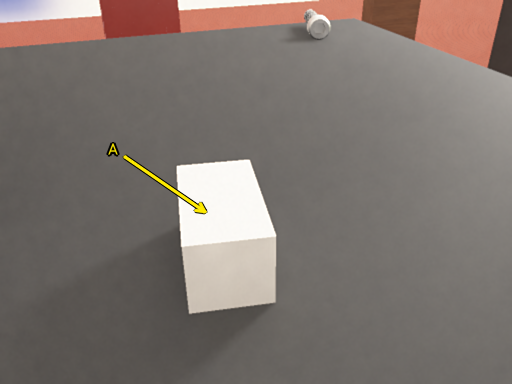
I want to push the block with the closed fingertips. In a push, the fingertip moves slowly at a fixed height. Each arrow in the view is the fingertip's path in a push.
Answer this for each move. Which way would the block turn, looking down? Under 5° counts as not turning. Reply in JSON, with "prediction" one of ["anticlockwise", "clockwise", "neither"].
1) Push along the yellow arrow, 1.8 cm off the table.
{"prediction": "neither"}
